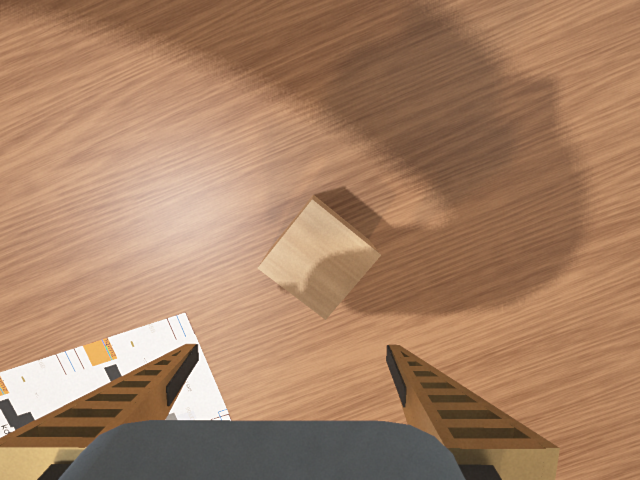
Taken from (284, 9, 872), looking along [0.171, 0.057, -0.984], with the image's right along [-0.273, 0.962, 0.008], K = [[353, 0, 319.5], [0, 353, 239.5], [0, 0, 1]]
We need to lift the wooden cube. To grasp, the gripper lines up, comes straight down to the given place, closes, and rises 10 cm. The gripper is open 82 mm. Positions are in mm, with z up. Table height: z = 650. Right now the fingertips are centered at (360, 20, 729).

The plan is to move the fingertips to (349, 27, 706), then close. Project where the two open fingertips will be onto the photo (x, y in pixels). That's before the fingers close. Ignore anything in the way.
(234, 312) and (399, 313)

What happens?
The fingers miss it, and close on air.

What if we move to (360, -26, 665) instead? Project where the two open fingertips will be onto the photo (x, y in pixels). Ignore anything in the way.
(160, 281) and (295, 282)

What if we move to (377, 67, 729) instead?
(293, 409) and (473, 410)

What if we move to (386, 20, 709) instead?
(201, 376) and (363, 377)

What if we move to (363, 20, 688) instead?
(222, 319) and (370, 320)

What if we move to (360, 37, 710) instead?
(246, 341) and (412, 342)

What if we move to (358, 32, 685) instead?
(247, 314) and (393, 315)

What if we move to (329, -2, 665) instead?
(210, 242) and (347, 243)
